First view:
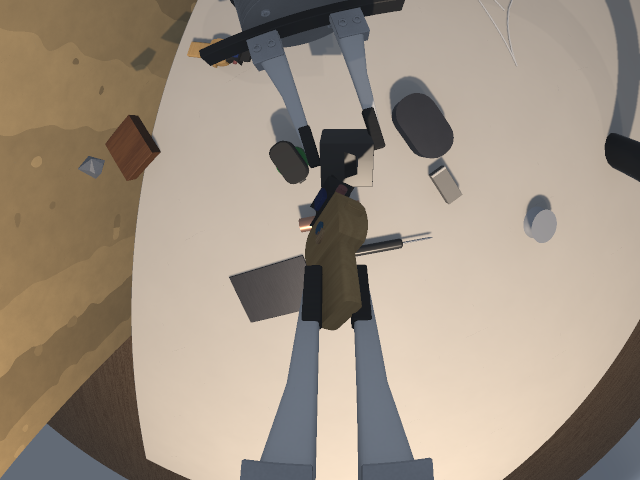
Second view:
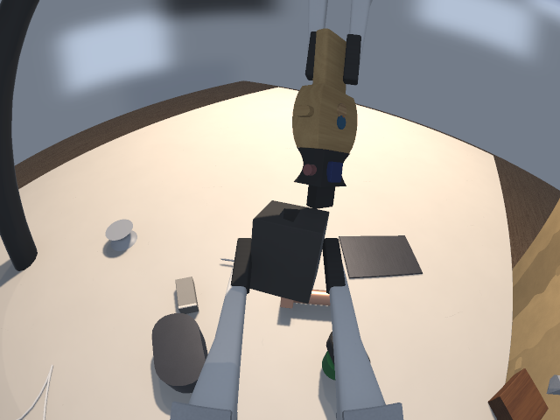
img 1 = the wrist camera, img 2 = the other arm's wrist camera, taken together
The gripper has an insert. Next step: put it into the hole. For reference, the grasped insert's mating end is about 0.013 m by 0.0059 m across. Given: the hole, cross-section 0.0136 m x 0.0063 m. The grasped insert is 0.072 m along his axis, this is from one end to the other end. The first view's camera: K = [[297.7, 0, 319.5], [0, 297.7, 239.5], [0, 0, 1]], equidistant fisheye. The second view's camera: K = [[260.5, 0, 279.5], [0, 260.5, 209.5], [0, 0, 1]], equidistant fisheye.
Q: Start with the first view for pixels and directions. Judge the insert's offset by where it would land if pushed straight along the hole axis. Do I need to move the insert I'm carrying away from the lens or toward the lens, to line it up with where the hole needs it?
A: I need to move it toward the lens.
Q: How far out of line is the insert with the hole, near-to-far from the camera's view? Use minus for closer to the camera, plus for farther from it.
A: +9.7 mm
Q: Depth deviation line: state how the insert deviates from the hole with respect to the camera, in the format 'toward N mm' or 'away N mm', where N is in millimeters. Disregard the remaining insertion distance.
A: away 9.7 mm
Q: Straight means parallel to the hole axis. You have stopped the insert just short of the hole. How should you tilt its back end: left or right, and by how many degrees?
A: Left, 3°
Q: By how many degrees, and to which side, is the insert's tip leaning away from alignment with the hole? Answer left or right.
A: 3 degrees, left
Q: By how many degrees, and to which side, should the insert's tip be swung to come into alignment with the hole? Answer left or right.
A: 3 degrees, right
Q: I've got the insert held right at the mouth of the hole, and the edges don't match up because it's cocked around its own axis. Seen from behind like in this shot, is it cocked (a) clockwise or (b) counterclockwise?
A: a
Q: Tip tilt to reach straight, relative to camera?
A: 10° away from the camera.
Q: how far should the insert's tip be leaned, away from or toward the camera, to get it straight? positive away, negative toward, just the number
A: +10°
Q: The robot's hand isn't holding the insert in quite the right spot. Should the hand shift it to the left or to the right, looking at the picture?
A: It should shift it to the right.
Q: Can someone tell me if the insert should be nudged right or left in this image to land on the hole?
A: It should be nudged right.
